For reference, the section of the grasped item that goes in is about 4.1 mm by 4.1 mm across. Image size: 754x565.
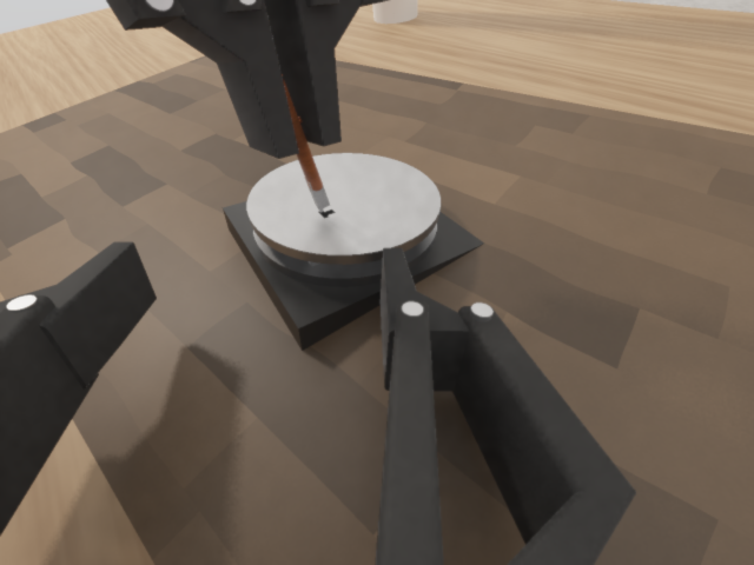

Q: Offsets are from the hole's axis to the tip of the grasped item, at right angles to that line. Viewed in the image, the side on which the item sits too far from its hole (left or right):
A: Left
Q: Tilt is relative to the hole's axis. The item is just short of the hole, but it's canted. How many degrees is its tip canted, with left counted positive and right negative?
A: -11°
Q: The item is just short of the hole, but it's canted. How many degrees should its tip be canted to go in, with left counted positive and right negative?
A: +11°
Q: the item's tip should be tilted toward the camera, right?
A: yes
